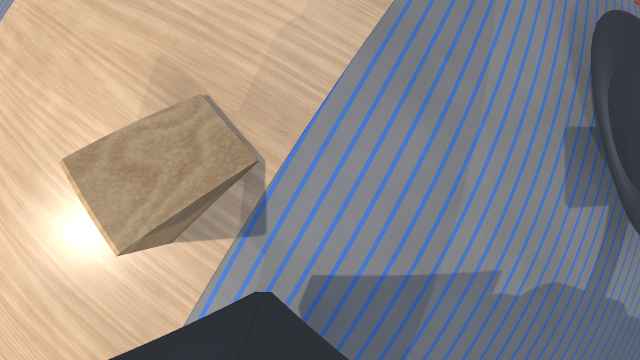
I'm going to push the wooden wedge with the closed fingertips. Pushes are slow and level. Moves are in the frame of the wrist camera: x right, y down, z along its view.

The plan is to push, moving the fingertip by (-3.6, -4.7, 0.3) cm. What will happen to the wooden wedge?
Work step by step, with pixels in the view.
The push goes from (265, 306) to (174, 179).
In the view, it goes mostly up.
The center of mass is at (157, 177).
The push's line passes right of the center of mass.
Pushing up, right of the center of mass, turns it counterclockwise.
Answer: It slides, and turns counterclockwise by about 10° (seen from above).
